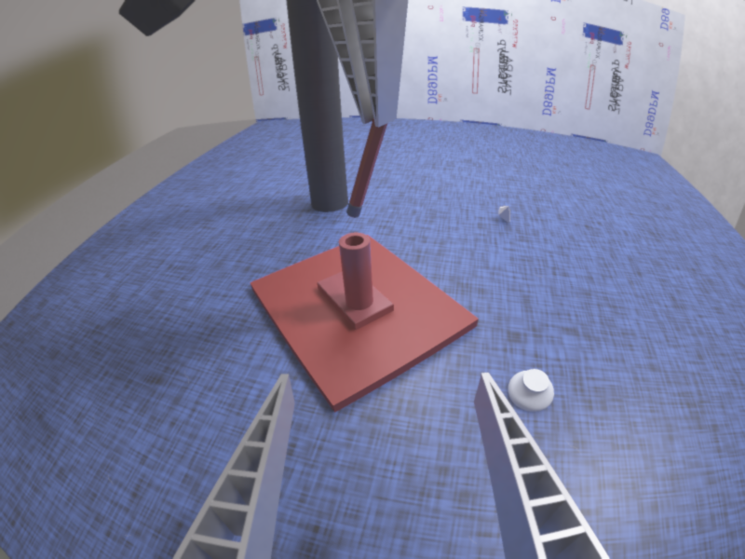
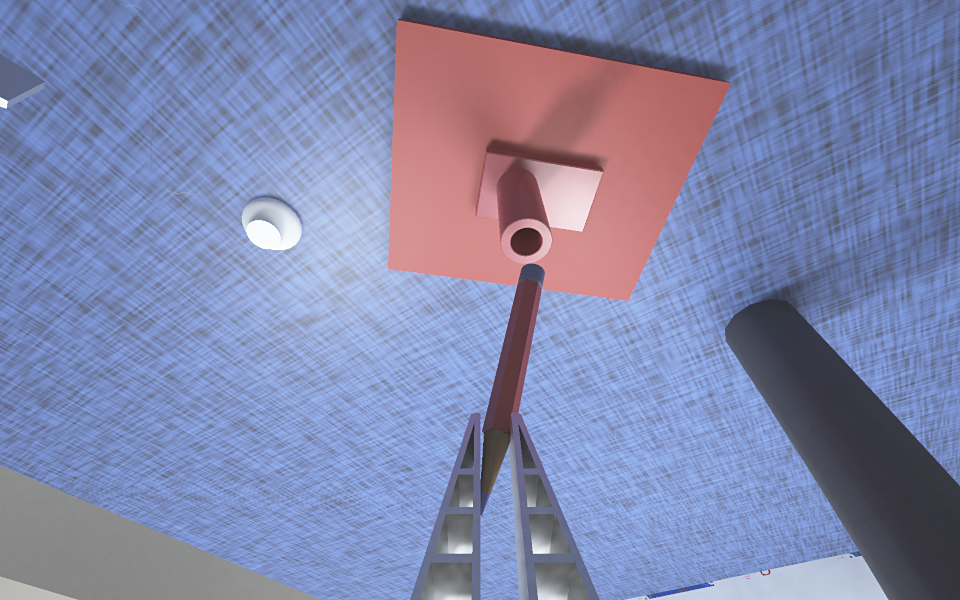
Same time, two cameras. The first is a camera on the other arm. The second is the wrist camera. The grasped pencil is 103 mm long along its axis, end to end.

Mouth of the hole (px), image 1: [354, 240]
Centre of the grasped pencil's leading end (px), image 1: [352, 214]
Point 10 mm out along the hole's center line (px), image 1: [353, 229]
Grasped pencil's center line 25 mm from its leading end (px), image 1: [360, 186]
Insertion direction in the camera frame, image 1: [0.04, 0.78, 0.62]
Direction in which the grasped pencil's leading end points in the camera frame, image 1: [-0.27, 0.74, 0.62]
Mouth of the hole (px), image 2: [526, 242]
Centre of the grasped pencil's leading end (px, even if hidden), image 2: [533, 270]
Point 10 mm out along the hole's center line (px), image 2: [528, 252]
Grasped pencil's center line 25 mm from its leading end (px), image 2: [524, 313]
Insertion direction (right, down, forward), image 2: [0.00, -0.61, 0.79]
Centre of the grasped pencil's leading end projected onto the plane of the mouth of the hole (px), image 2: [528, 245]
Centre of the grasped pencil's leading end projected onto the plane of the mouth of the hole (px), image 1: [354, 239]

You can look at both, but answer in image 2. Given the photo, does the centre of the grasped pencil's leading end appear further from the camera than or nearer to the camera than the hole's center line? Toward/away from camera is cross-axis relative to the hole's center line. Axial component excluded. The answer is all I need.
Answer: Further

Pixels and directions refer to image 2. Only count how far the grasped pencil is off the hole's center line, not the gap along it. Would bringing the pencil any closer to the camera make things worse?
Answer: No

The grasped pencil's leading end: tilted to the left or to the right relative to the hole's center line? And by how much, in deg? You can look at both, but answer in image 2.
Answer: 16° right

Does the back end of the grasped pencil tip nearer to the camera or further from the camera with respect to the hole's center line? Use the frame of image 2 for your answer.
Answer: Further

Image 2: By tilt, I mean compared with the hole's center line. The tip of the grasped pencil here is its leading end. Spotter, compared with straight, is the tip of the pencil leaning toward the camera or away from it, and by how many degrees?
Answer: Toward the camera, 9°

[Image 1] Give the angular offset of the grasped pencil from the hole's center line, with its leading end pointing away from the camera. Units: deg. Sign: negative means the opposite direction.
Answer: 3

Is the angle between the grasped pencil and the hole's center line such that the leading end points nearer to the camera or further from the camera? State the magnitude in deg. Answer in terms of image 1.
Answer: 3° further
